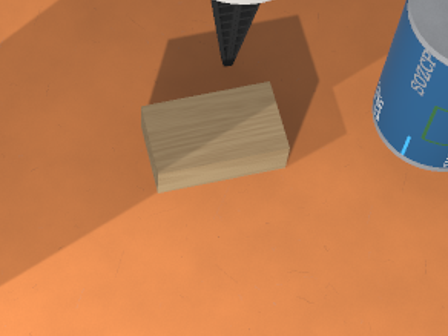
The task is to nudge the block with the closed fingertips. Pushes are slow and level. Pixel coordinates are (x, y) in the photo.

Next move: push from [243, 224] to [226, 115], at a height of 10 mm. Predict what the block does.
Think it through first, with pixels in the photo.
In the photo, it goes mostly up.
The center of mass is at [213, 137].
The push's line passes right of the center of mass.
Pushing up, right of the center of mass, turns it counterclockwise.
Answer: It slides, and turns counterclockwise by about 25° (seen from above).
